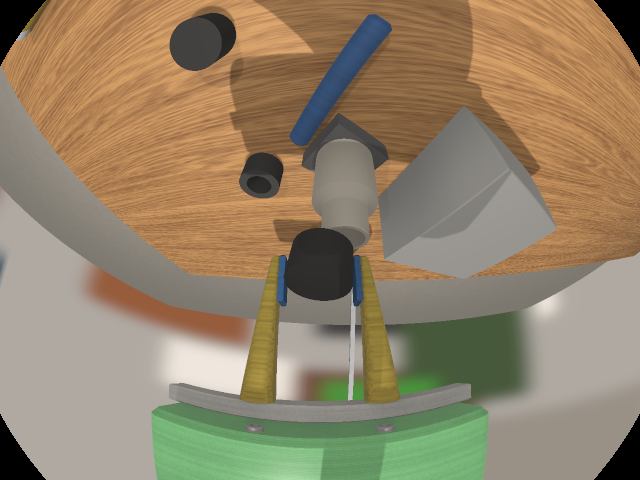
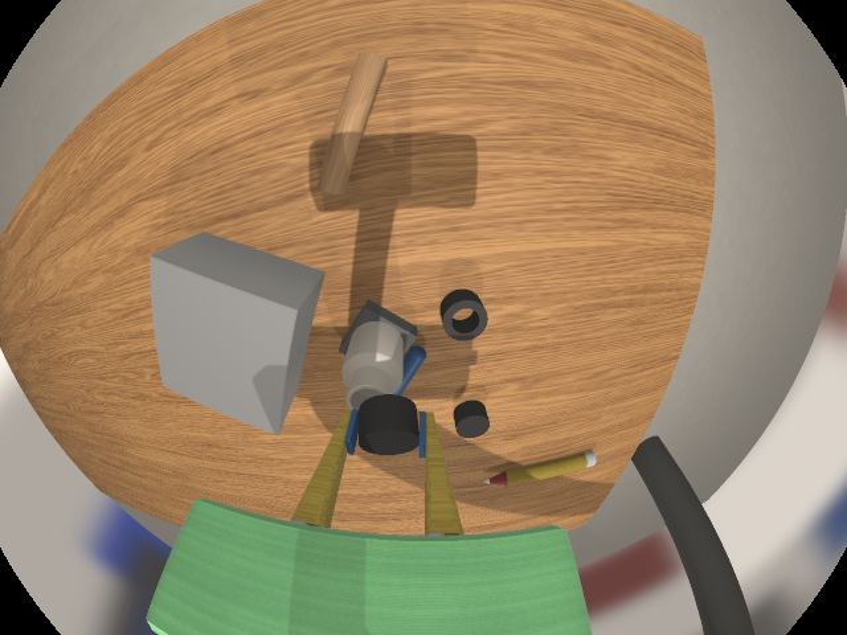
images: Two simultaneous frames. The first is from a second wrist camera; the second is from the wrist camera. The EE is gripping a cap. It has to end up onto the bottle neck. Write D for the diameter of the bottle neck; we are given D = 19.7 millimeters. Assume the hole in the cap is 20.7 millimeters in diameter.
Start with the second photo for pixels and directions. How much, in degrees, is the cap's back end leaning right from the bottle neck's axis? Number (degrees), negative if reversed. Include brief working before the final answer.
Leading end at (387, 409)
10 mm back along its center line: (388, 430)
If it were straight, that would be at (386, 427)
The difference has a component of 2.5 px right
At about 2.53 px/mm, that's 2.5 / 2.53 = 1.0 mm
Its back end leans asin(1.0 / 10) = 6° that way, so its leading end points left
Answer: 6
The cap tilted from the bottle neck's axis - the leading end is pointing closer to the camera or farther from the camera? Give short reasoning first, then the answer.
Leading end at (387, 409)
10 mm back along its center line: (388, 430)
If it were straight, that would be at (386, 427)
The difference has a component of 3.7 px farther from the camera
At about 1.63 px/mm, that's 3.7 / 1.63 = 2.3 mm
Its back end leans asin(2.3 / 10) = 13° that way, so its leading end points closer to the camera
Answer: closer
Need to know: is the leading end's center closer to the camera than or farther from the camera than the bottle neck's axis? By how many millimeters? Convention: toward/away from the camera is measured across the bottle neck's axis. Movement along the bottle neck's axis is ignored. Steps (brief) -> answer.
The second photo: leading end at (387, 409), bottle neck at (368, 402)
The first photo: leading end at (322, 250), bottle neck at (345, 239)
Let g be the gap along the axis, d the offset away from the second photo's camera, and s the offset to the right in the second photo
s ≈ 8.5 mm
In the second photo it looks 1.8 mm out along the axis: 0.7 g + 0.72 d - 0.03 s = 1.8
In the first photo it looks 4.2 mm out along the axis: 0.86 g - 0.49 d - 0.13 s = 4.2
Solving: g = 5.0 mm, d = -2.0 mm
Answer: closer, 2.0 mm
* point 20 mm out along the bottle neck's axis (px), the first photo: (344, 287)
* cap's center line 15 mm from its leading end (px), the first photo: (317, 282)
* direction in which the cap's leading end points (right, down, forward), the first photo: [0.12, -0.71, 0.69]
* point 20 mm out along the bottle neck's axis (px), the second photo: (363, 437)
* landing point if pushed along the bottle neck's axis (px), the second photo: (388, 401)
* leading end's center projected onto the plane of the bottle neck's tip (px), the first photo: (323, 238)
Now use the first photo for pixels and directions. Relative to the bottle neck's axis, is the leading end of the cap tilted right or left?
right
